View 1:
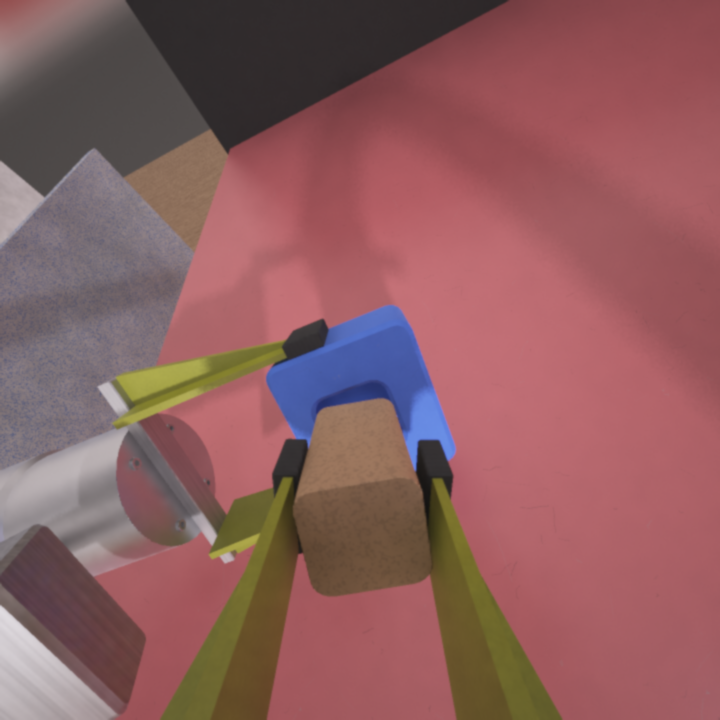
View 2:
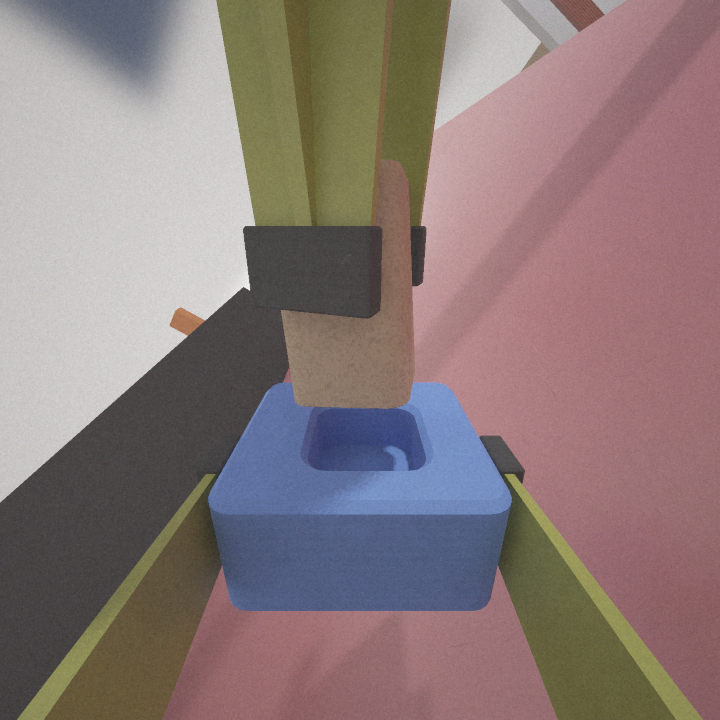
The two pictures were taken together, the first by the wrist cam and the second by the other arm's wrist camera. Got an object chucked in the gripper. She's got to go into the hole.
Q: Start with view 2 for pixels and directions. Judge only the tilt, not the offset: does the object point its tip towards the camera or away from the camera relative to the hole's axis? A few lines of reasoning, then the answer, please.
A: Tip at (359, 384)
10 mm back along its center line: (355, 347)
If it were straight, that would be at (359, 347)
The difference has a component of 0.9 px away from the camera
At about 1.36 px/mm, that's 0.9 / 1.36 = 0.7 mm
Its rear end leans asin(0.7 / 10) = 4° that way, so its tip points towards the camera
=> Towards
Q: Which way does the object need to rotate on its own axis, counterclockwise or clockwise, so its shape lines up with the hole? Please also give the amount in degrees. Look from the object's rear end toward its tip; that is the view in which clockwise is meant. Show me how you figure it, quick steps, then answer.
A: Across its tip, its midline runs from (309, 384) to (412, 384)
Matched to the hole, that would run from (306, 388) to (412, 380)
So it's rolled about 13° clockwise
=> Counterclockwise, 13 degrees
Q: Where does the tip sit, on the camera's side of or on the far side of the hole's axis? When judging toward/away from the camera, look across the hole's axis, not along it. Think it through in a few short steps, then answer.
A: View 2: tip at (359, 384), hole at (366, 430)
View 1: tip at (359, 438), hole at (359, 424)
Let g be the gap along the axis, d the offset away from view 2's camera, and s the offset to the right in view 2
s ≈ -1.9 mm
In view 2 it looks 11.5 mm out along the axis: 0.83 g + 0.55 d + 0.01 s = 11.5
In view 1 it looks 0.0 mm across the axis (right is positive): 0.92 d + 0.38 s = 0.0
Solving: g = 13.4 mm, d = 0.8 mm
=> Far side
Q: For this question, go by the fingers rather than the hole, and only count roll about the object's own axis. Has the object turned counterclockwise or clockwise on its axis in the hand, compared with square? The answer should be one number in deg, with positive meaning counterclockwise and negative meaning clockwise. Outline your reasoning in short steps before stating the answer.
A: Across its tip, its midline runs from (309, 384) to (412, 384)
Square in the fingers, that would run from (313, 380) to (411, 388)
So it's rolled about 10° counterclockwise
=> +10
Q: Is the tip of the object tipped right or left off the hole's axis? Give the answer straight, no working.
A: Right
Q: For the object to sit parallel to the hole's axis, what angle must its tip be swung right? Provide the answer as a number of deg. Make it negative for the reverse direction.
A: -5
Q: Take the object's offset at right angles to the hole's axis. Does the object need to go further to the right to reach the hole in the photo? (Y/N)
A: Y
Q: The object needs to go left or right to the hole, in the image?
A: Right
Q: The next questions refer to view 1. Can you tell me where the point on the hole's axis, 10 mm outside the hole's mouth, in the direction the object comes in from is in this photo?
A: (359, 438)
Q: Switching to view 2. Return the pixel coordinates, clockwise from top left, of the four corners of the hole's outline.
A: (318, 403), (412, 403), (430, 466), (303, 466)
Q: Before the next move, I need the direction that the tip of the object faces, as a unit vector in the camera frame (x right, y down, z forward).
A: [0.08, 0.95, 0.31]
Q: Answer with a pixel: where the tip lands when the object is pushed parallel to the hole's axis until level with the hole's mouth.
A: (359, 428)
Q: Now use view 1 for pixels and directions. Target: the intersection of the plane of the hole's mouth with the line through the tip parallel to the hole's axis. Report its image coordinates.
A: (360, 419)
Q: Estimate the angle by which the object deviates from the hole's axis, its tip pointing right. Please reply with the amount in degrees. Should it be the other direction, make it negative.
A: -2
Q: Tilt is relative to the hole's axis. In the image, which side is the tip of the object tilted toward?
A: Left
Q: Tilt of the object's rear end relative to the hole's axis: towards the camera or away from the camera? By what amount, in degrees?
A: Towards, 6 degrees
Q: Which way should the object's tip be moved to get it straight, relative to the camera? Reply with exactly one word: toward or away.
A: toward
